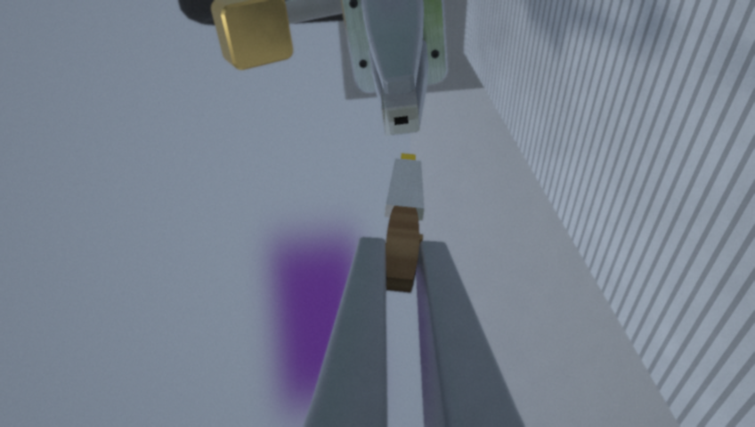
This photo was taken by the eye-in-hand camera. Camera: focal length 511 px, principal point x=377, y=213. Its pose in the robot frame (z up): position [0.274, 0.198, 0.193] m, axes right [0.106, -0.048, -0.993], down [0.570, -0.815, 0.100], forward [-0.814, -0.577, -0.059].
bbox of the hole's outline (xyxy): [393, 115, 408, 125]

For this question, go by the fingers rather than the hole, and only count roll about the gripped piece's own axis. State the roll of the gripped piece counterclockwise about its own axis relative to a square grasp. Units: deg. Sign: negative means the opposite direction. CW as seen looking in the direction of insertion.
0
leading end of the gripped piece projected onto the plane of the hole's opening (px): x=404, y=120
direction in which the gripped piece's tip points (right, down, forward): [0.08, -0.54, 0.84]
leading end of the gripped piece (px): x=408, y=157

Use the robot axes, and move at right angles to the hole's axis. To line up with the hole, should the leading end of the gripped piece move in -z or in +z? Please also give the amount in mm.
1.4 mm +z

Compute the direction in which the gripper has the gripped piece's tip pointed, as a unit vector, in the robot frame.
[-0.98, -0.05, -0.18]

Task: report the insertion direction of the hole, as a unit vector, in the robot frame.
[-0.99, 0.00, -0.11]
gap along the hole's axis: 28.1 mm
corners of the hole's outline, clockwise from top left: x=393, y=117, x=407, y=115, x=408, y=123, x=394, y=125
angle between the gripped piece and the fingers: 4°
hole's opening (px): x=401, y=120
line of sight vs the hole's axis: 25°
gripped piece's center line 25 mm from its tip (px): x=405, y=195

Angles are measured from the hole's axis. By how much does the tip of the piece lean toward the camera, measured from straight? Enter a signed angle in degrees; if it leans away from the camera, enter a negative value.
-3°

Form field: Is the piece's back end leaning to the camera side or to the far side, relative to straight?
The back end leans 3° to the camera side.

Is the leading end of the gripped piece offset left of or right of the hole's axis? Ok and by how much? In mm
1.4 mm right

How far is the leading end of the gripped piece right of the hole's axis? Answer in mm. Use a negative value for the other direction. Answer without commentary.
1.4

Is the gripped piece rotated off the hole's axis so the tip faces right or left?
right

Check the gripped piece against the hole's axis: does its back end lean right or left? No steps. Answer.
left

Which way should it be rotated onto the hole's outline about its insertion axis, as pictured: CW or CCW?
CCW

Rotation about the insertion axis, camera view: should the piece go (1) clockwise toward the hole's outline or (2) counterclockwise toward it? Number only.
2
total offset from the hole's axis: 1.4 mm
